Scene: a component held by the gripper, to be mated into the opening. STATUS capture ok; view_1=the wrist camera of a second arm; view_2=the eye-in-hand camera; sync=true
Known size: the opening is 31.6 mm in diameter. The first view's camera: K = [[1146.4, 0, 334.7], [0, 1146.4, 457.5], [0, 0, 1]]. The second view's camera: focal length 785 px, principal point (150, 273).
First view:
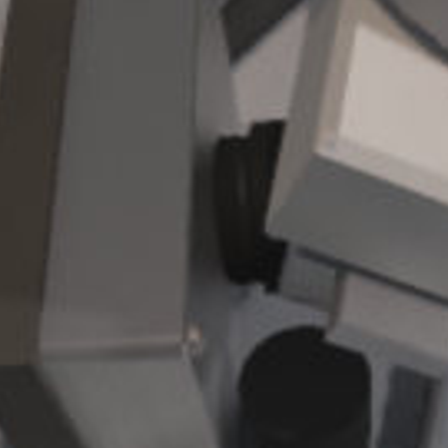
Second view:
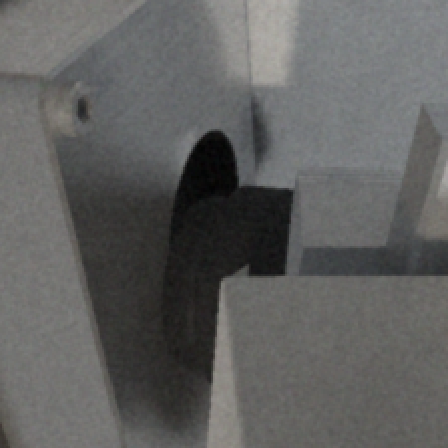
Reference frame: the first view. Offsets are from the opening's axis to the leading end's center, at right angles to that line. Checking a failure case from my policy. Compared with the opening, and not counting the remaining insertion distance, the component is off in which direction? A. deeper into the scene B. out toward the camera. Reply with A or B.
B
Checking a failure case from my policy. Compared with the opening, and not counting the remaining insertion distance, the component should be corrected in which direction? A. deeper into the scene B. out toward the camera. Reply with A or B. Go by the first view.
A
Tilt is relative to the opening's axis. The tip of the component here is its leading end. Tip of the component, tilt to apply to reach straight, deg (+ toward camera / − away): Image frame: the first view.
-1.7°
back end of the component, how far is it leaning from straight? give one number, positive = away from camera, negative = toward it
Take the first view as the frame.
+1.7°
